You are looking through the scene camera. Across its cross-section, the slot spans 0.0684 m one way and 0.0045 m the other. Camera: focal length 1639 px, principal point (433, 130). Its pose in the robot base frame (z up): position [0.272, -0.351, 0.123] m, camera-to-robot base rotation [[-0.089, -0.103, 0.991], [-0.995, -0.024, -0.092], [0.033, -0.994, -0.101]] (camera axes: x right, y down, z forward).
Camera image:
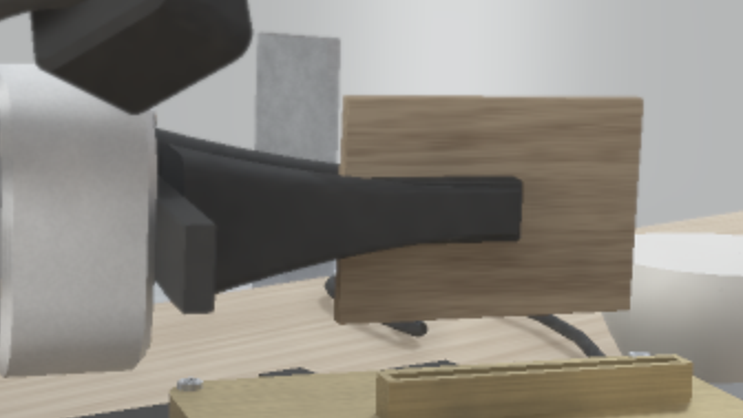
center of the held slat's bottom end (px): (486, 315)
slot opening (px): (538, 367)
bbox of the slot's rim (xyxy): [387, 356, 681, 379]
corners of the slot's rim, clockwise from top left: (387, 373), (672, 356), (681, 361), (394, 379)
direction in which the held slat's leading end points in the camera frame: [-0.05, 0.99, 0.14]
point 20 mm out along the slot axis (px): (542, 277)
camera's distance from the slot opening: 36.2 cm
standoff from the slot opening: 11.9 mm
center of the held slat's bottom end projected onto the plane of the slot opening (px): (484, 369)
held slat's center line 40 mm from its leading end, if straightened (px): (492, 131)
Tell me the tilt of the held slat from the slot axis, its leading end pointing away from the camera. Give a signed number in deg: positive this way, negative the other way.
2
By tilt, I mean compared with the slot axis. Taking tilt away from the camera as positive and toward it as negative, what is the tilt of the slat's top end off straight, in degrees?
-2°
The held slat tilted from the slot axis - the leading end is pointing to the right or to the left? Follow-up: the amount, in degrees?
left, 1°
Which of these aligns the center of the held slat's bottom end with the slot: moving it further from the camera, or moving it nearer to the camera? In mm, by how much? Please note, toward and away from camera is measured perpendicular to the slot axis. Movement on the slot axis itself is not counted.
further, 4.2 mm
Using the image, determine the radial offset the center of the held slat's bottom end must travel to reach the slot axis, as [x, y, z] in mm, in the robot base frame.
[2.4, -12.4, 0.0]
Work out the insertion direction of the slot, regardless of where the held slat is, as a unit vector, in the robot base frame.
[0.00, 0.00, -1.00]
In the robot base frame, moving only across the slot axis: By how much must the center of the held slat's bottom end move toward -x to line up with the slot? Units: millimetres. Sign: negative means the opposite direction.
-2.4
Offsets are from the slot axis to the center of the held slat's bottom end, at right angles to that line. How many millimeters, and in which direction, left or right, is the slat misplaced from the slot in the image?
11.9 mm, left
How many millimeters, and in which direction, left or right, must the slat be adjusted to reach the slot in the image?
11.9 mm, right
